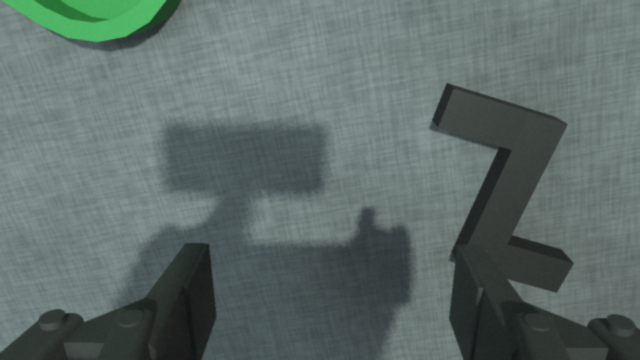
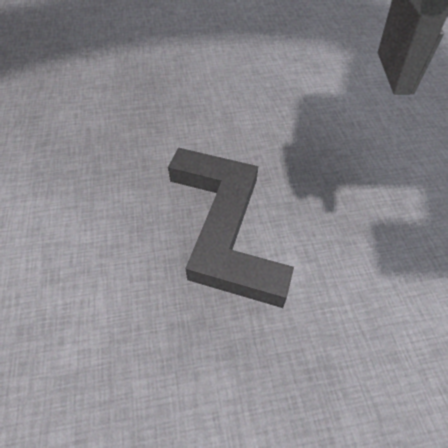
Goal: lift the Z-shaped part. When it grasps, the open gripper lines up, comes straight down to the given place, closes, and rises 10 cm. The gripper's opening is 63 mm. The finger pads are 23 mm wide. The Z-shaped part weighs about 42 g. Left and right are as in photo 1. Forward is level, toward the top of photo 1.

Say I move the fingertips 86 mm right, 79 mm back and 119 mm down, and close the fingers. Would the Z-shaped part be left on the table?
Yes

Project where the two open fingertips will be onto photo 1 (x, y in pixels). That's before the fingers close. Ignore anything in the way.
(430, 283) and (545, 284)

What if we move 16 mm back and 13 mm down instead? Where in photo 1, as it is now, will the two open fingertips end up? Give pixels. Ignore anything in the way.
(227, 301) and (436, 303)

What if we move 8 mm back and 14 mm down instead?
(226, 278) and (438, 280)

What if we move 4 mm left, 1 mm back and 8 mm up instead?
(191, 303) and (445, 305)

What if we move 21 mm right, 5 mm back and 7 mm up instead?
(292, 315) and (542, 317)
